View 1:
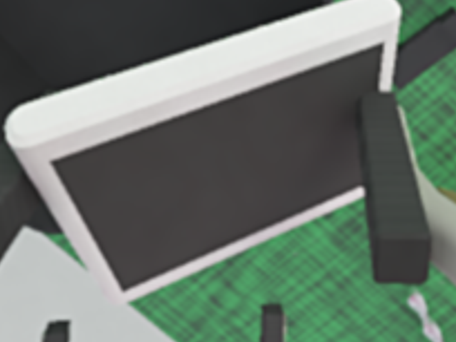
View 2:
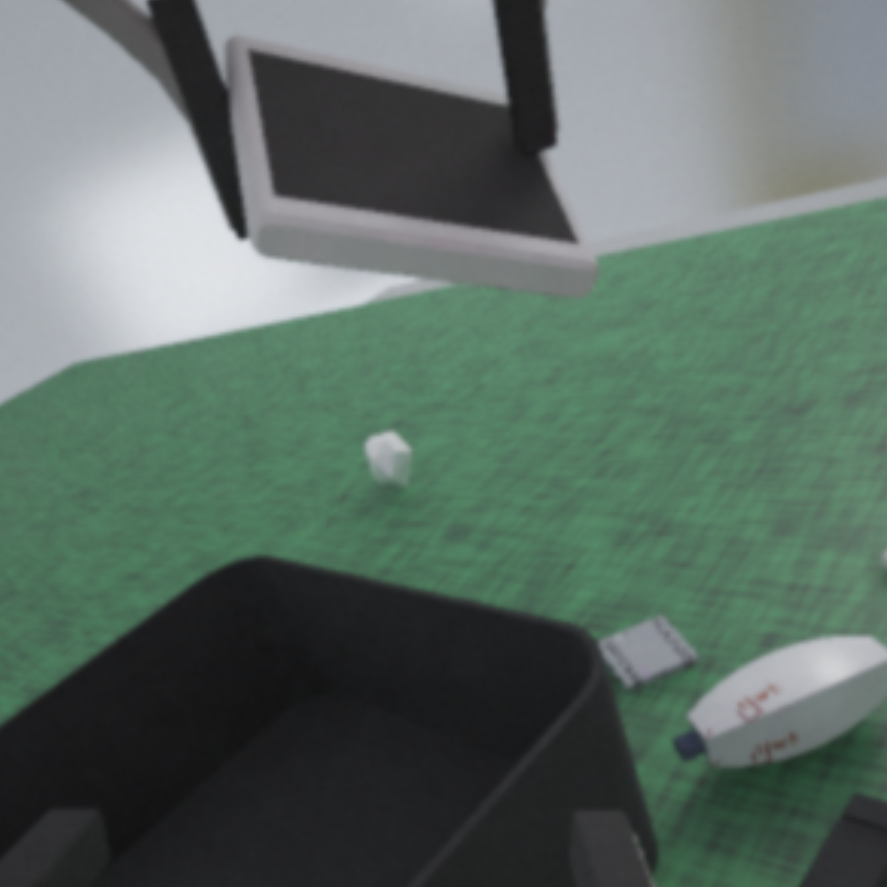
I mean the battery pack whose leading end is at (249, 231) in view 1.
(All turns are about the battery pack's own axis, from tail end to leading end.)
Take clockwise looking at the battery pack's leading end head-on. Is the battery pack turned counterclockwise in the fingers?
No

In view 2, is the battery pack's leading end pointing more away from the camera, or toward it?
Toward
